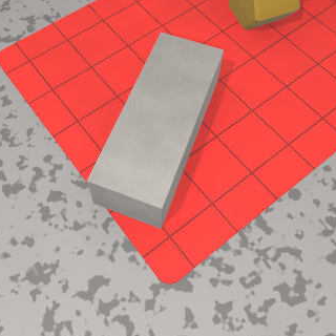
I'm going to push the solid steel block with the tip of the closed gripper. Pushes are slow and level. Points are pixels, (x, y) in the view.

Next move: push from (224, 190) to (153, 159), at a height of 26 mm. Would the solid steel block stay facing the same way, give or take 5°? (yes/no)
no
